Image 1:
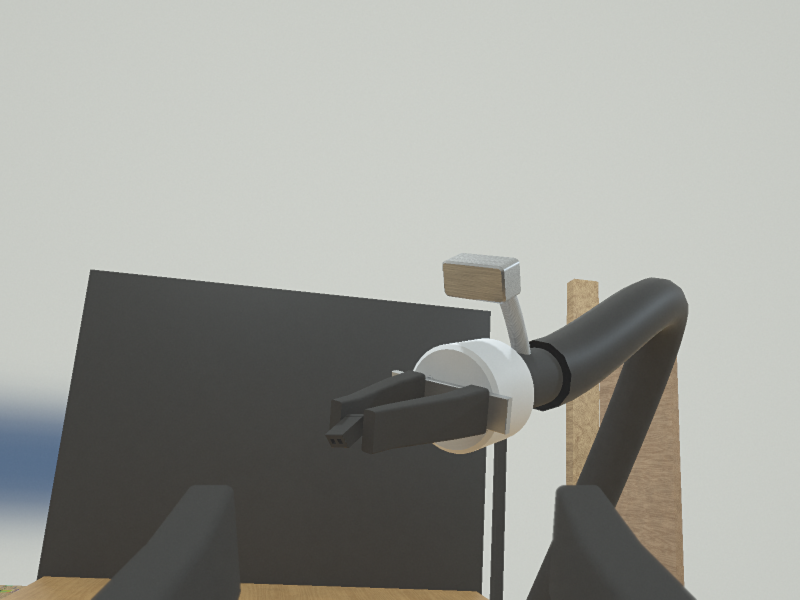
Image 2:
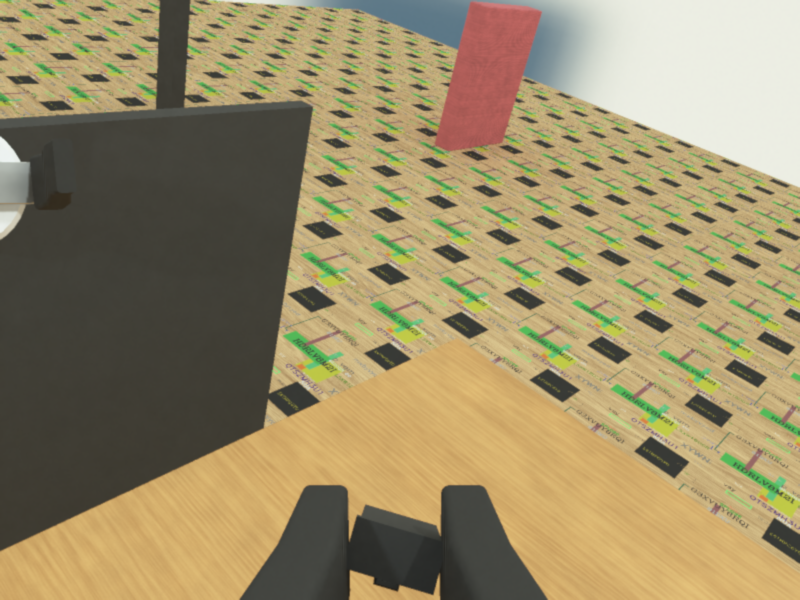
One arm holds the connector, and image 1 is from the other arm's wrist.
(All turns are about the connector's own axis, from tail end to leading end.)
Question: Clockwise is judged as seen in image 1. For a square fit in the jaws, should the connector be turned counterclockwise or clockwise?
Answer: clockwise
